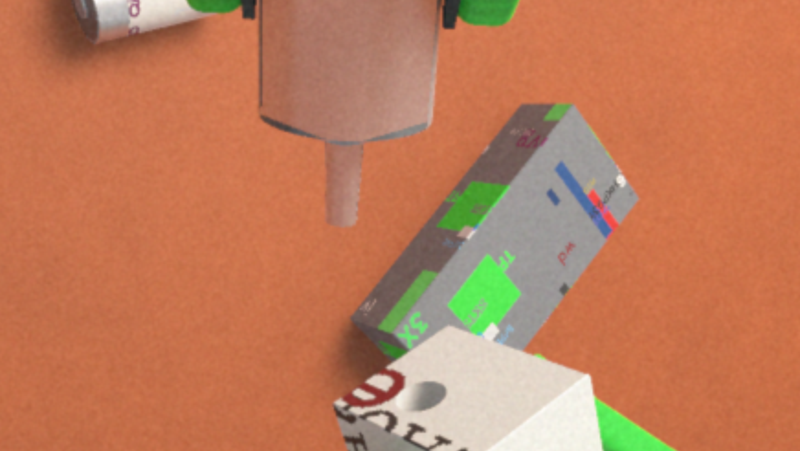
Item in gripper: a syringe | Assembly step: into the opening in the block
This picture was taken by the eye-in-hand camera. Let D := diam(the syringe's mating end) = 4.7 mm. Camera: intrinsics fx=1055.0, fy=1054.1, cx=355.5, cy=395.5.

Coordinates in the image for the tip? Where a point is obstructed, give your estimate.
(341, 221)
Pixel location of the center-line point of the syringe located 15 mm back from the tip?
(345, 101)
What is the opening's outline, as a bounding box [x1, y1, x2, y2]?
[395, 381, 446, 411]
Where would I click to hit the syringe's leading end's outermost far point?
(339, 215)
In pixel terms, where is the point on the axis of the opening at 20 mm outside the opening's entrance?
(387, 270)
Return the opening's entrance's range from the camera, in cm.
14.7 cm
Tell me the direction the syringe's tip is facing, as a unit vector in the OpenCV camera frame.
[-0.05, 0.86, 0.51]
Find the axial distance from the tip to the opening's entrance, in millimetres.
28.3
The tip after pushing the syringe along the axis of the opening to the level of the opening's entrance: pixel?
(393, 403)
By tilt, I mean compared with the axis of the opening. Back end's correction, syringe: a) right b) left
b
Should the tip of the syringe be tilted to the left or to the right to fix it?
The tip should be tilted to the right.
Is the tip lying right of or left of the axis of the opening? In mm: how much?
3.9 mm left
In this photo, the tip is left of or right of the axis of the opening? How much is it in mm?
3.9 mm left
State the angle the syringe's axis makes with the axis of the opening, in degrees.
17
